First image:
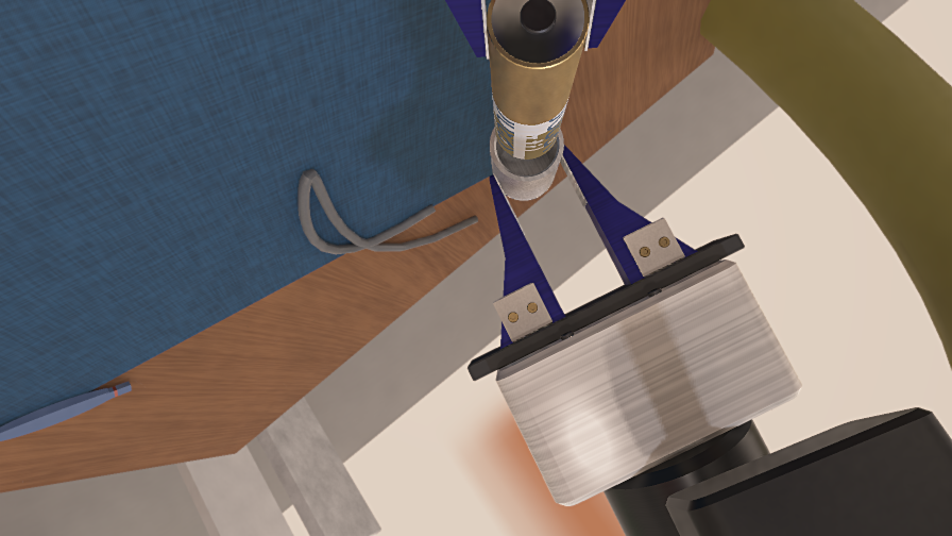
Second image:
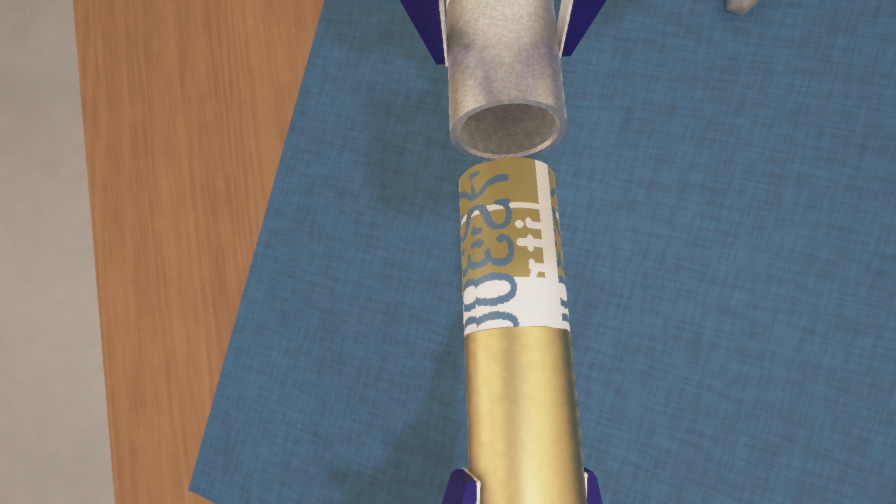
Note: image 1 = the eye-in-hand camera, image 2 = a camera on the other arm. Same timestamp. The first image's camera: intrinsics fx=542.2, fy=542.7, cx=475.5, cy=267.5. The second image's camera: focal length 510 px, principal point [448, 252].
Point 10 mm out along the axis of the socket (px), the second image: [510, 174]
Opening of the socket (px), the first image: [526, 144]

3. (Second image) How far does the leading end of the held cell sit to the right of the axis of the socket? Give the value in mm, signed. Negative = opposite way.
-1.1

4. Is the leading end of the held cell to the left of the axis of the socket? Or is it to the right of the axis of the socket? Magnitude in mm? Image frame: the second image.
Left, 1.1 mm
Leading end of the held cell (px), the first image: [526, 128]

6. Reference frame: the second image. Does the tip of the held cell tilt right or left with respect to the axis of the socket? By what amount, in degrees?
0°

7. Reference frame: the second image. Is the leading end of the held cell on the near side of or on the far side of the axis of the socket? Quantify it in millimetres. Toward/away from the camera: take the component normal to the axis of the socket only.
Far side, 2.2 mm

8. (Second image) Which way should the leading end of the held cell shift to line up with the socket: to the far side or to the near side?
Near side
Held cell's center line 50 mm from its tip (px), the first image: [533, 61]

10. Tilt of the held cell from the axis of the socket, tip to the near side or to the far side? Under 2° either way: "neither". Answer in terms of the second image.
neither
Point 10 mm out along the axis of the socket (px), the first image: [527, 135]
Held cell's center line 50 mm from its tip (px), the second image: [522, 416]
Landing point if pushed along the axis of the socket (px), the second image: [503, 139]
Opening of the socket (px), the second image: [508, 133]
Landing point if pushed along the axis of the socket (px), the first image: [525, 137]
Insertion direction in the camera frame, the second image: [-0.02, -0.95, 0.31]
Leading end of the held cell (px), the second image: [506, 179]

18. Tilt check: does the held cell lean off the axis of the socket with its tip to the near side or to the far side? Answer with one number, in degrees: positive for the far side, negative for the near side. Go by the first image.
0
